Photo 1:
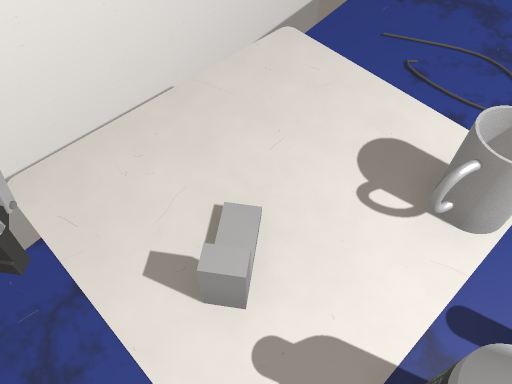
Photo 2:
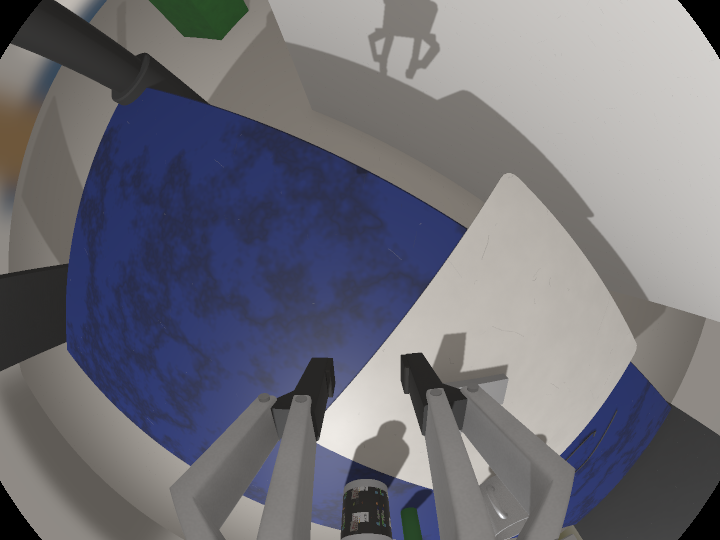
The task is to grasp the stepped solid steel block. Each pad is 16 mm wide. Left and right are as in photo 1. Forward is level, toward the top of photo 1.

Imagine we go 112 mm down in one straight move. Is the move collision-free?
Yes
